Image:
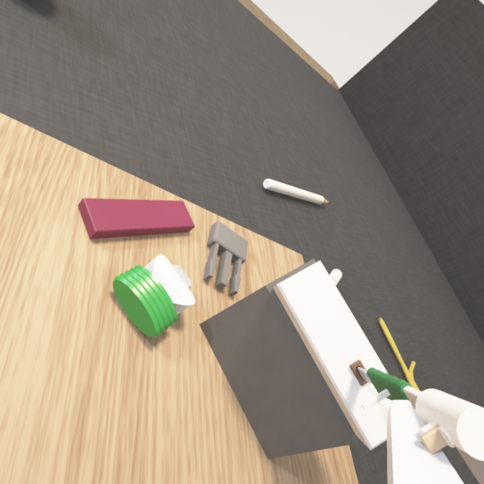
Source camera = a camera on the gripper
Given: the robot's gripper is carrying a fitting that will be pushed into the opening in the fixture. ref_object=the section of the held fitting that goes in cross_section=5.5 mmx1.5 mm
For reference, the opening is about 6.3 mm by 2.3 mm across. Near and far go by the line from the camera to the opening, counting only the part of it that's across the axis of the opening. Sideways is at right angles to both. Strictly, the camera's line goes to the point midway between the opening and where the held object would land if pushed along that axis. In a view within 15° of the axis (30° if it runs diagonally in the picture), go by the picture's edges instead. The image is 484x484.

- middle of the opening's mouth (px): (361, 373)
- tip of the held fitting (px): (361, 373)
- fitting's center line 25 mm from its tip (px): (386, 385)
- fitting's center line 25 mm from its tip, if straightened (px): (386, 385)
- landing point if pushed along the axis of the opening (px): (361, 373)
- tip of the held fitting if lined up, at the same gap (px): (361, 373)

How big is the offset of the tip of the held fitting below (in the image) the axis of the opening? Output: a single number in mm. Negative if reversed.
0.0

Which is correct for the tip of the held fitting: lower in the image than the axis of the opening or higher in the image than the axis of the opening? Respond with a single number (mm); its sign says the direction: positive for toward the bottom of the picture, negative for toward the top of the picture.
0.0

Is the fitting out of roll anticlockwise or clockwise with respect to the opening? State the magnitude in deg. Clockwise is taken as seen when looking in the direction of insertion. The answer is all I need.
0 deg

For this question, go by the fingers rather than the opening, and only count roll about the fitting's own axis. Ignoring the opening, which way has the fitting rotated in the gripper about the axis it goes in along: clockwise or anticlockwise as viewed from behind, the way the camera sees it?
anticlockwise

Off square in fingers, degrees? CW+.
-29°
